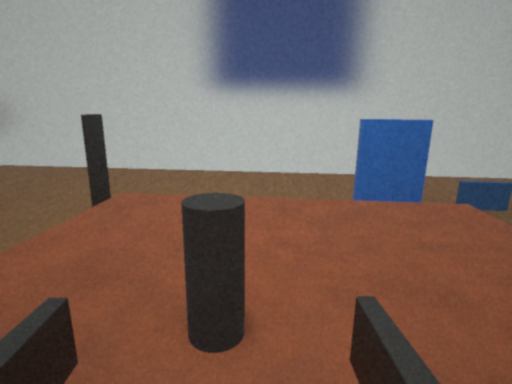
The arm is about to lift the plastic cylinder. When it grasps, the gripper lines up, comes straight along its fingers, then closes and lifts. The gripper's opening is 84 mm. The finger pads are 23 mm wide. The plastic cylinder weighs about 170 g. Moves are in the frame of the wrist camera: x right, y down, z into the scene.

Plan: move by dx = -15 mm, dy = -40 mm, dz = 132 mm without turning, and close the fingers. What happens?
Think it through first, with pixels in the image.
Open fingertips: [158, 194] and [275, 195]
Their height above the table: 119 mm
Way in: clear.
The fingers overlap it by 20 mm from their tips.
Width at the pads: 45 mm
Once gripped, the pads press on it about 10° from head-on.
Weight: about 170 g
Center of mass: [215, 270]
The pads can hold that.
Answer: It's held firmly, and lifts cleanly.

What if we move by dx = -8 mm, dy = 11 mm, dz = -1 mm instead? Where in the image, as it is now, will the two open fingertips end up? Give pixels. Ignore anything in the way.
[43, 369] and [326, 366]

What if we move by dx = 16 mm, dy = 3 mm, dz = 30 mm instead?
[158, 304] and [370, 303]

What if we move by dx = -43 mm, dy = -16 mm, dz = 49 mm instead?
[42, 247] and [227, 247]
